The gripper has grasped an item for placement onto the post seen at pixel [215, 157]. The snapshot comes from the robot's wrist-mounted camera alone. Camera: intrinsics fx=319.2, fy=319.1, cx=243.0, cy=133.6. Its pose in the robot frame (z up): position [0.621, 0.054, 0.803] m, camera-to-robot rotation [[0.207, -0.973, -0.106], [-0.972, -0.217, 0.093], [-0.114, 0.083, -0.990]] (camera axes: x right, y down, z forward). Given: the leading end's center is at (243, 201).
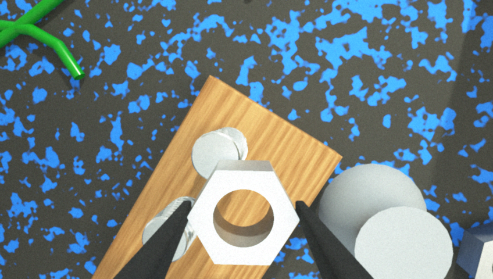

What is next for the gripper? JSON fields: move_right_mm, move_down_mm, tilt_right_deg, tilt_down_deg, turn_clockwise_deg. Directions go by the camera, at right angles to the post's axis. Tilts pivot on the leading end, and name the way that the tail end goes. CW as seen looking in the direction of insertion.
{"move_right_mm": -11.3, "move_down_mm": -16.3, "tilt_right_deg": -7, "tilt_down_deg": -3, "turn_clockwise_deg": 0}

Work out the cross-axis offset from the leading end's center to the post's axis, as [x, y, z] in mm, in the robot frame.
[13.6, 14.5, 0.0]

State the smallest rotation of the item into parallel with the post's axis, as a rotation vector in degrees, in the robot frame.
[-7, 1, 0]

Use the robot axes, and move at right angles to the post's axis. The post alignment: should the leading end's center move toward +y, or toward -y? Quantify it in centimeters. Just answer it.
+y, 1.4 cm

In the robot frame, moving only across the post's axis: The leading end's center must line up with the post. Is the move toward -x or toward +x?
+x

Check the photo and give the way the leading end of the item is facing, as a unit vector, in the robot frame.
[0.03, 0.12, -0.99]
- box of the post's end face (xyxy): [192, 134, 238, 180]
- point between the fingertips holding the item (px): (243, 206)
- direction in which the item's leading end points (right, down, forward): [0.00, -0.13, 0.99]
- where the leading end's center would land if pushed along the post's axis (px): (244, 199)
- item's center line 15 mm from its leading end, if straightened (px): (238, 214)
